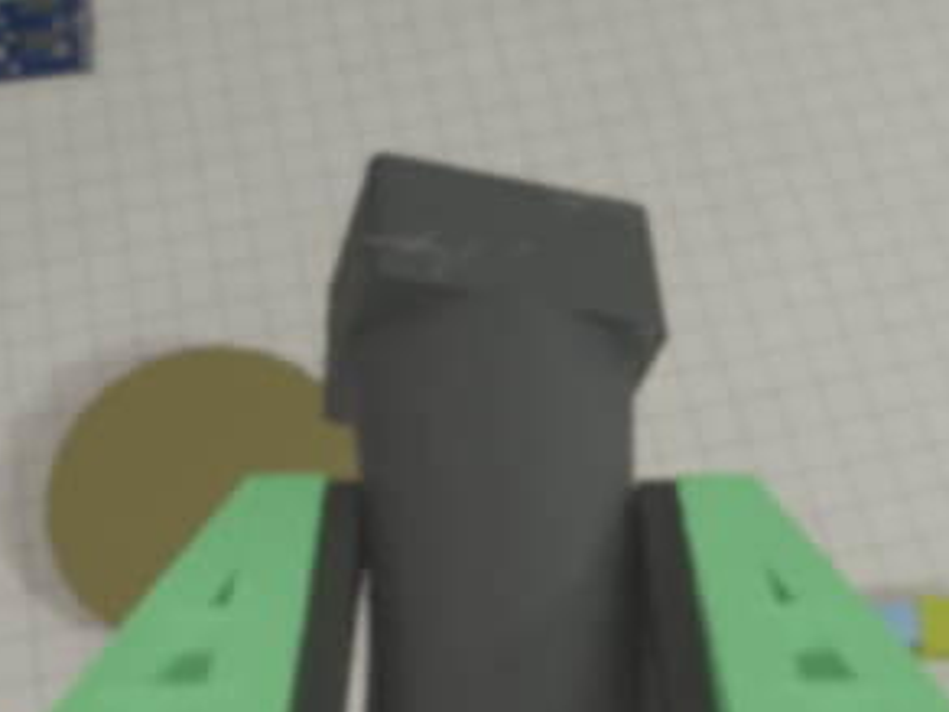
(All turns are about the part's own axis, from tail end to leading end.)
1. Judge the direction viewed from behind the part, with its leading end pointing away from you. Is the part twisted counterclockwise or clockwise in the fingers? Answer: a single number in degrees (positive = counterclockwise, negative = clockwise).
-18

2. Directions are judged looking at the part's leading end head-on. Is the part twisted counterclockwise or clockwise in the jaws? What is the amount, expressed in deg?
Counterclockwise, 18°

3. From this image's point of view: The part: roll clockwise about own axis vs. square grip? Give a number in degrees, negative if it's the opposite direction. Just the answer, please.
18

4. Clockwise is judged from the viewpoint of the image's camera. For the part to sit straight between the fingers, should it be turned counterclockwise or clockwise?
Counterclockwise
